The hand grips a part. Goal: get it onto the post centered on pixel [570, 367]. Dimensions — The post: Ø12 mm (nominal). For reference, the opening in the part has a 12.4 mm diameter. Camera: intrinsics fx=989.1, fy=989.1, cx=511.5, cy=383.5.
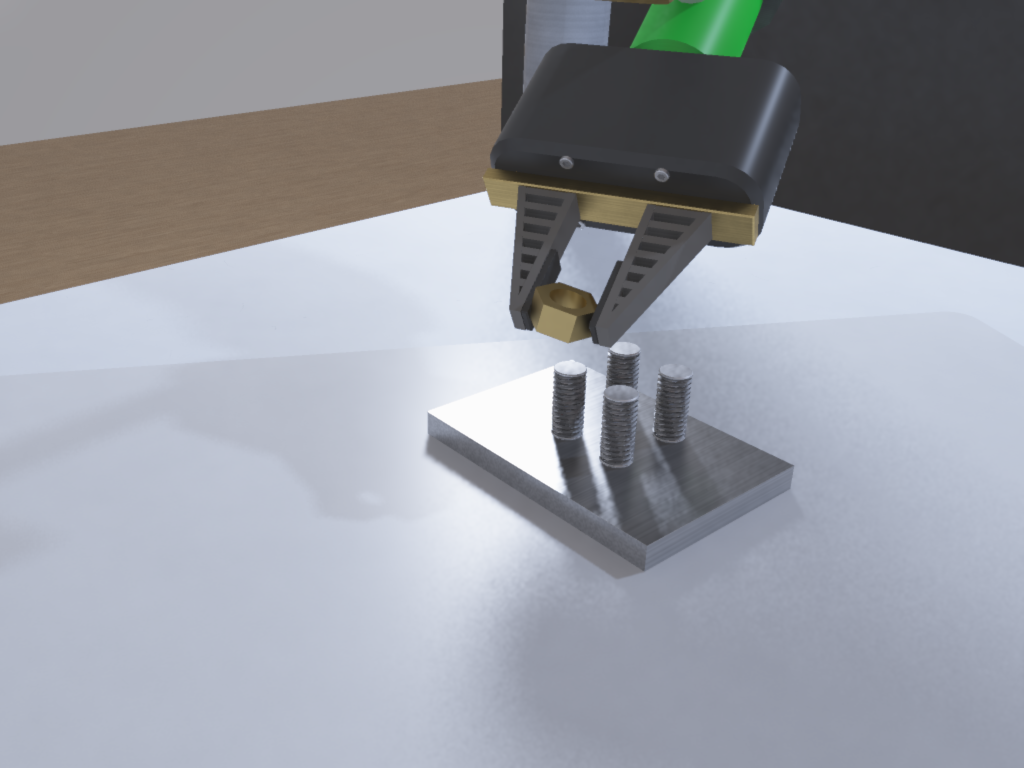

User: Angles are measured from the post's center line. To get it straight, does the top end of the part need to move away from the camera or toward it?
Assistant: Away

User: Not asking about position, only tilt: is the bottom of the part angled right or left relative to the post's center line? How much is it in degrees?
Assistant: Left, 12°

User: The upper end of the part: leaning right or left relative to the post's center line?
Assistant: Right

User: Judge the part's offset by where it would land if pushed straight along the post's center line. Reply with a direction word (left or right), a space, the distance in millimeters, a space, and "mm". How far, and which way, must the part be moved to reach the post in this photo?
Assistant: right 4.2 mm

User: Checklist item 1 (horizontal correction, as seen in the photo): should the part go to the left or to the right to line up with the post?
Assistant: Right

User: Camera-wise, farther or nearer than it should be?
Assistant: Nearer

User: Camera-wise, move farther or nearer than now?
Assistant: Farther

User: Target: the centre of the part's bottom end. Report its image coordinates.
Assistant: (559,325)

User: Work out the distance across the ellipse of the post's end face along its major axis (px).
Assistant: 33 px

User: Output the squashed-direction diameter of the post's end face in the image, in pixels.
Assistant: 14 px

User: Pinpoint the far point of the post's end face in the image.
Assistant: (570,360)

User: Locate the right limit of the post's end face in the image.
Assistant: (587,368)

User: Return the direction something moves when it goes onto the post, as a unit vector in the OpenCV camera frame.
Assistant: [-0.02, 0.90, 0.44]

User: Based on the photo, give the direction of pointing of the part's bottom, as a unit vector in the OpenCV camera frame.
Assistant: [-0.23, 0.82, 0.52]

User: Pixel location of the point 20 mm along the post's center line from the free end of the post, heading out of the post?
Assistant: (573,313)

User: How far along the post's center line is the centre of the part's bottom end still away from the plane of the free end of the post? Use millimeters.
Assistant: 19.1 mm

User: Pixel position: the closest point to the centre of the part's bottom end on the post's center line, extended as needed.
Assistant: (573,315)

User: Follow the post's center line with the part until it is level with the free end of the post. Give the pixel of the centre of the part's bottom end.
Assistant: (557,378)
